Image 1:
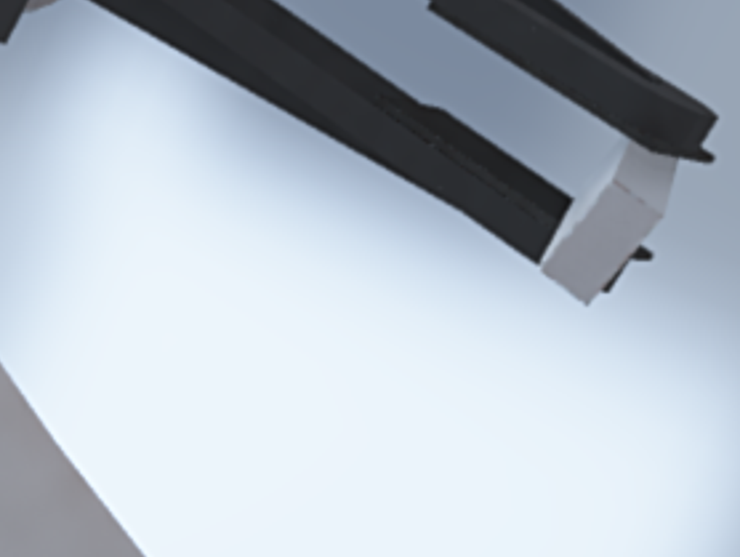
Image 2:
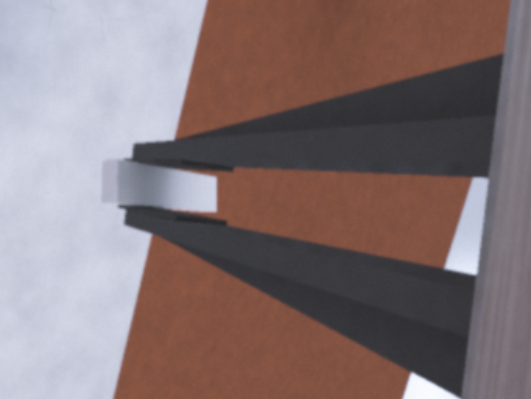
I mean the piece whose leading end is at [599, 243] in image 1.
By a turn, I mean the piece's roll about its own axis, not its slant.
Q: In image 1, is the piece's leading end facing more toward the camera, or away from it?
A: toward

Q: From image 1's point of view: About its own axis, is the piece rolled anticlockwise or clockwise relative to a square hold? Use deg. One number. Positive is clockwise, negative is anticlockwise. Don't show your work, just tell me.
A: +7

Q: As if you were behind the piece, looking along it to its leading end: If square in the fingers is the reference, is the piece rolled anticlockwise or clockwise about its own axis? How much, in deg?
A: 7° anticlockwise

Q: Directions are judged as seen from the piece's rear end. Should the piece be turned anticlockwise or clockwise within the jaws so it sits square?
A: clockwise
